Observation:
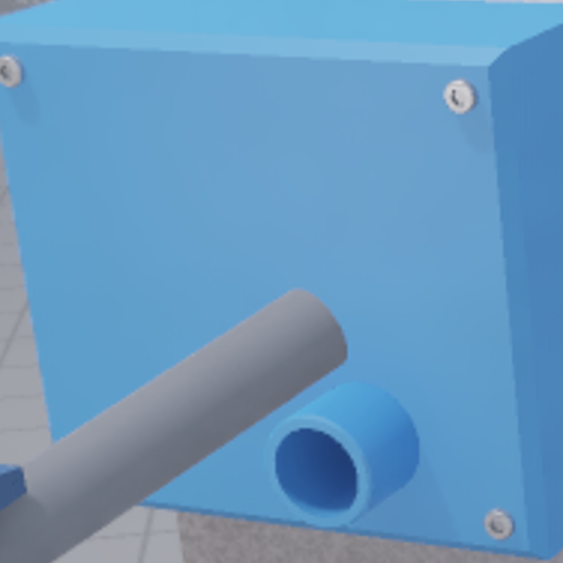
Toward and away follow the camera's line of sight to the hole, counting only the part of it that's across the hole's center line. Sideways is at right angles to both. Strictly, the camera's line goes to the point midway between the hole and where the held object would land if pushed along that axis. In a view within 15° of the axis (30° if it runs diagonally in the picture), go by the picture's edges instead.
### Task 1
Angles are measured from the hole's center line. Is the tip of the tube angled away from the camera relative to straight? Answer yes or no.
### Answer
no

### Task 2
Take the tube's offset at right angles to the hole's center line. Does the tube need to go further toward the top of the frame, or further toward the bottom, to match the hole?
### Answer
Further toward the bottom

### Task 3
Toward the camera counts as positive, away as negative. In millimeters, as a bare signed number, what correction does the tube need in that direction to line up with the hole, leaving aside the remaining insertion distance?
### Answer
-21.9

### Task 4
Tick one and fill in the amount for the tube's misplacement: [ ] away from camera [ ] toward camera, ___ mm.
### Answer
Toward camera, 21.9 mm

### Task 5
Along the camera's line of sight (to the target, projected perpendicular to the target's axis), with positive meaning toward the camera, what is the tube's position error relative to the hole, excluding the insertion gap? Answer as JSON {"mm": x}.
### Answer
{"mm": 21.9}

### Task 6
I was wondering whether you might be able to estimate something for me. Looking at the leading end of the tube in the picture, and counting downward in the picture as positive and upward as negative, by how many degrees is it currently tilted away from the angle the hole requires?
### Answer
-2°

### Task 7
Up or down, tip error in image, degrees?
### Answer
Up 2°

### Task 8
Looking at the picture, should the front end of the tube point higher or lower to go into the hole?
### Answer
lower
